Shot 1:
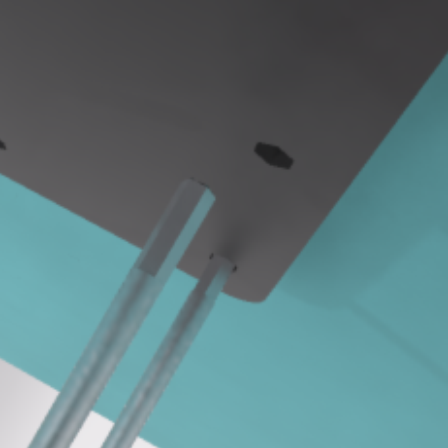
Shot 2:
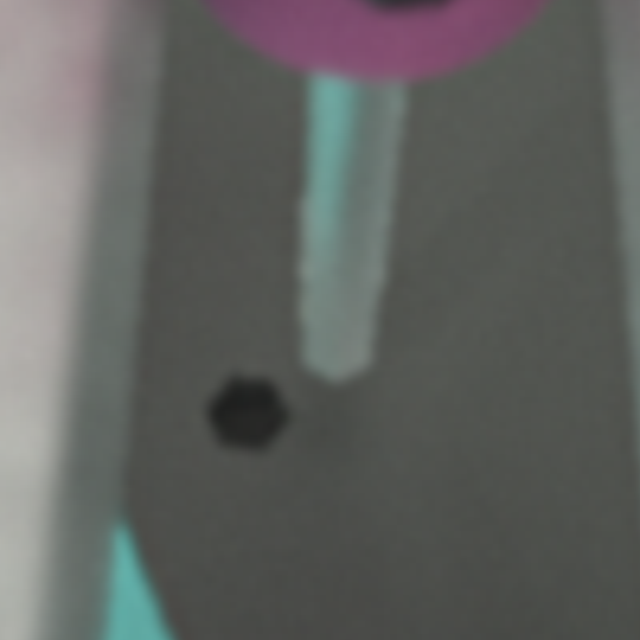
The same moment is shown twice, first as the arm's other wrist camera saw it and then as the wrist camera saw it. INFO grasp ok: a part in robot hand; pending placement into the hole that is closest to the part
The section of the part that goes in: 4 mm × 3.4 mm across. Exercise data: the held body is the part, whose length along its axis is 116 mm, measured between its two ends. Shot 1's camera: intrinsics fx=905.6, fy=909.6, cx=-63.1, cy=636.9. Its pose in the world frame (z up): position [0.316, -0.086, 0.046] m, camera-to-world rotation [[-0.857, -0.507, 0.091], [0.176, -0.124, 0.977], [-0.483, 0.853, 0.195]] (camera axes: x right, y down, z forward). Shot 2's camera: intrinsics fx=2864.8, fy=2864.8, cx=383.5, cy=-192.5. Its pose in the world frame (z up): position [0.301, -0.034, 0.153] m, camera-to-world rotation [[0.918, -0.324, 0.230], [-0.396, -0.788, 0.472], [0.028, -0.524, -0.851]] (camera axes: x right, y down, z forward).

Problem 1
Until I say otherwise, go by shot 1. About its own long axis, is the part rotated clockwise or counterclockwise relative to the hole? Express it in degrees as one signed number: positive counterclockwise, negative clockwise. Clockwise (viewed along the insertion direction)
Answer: -23
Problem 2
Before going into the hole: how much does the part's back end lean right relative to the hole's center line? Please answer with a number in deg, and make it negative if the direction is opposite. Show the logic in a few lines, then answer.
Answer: Tip at (199, 187)
20 mm back along its center line: (96, 365)
If it were straight, that would be at (98, 367)
The difference has a component of 2.5 px left
At about 9.41 px/mm, that's 2.5 / 9.41 = 0.3 mm
Its back end leans asin(0.3 / 20) = 1° that way, so its tip points right
Answer: -1
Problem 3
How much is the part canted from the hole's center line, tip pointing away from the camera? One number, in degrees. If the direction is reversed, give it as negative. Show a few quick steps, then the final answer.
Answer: Tip at (199, 187)
20 mm back along its center line: (96, 365)
If it were straight, that would be at (98, 367)
The difference has a component of 0.2 px closer to the camera
At about 1.38 px/mm, that's 0.2 / 1.38 = 0.1 mm
Its back end leans asin(0.1 / 20) = 0° that way
Answer: 0
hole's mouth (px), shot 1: (273, 155)
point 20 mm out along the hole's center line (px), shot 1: (167, 338)
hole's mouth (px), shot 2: (247, 413)
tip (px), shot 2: (336, 347)
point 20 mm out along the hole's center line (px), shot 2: (242, 268)
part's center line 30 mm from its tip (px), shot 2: (357, 94)
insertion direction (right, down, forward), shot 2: [-0.03, 0.52, 0.85]
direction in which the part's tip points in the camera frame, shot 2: [-0.04, 0.52, 0.85]
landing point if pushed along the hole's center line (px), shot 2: (334, 387)
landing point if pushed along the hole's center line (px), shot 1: (231, 132)
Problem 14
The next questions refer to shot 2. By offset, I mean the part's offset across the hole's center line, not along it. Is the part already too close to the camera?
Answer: No
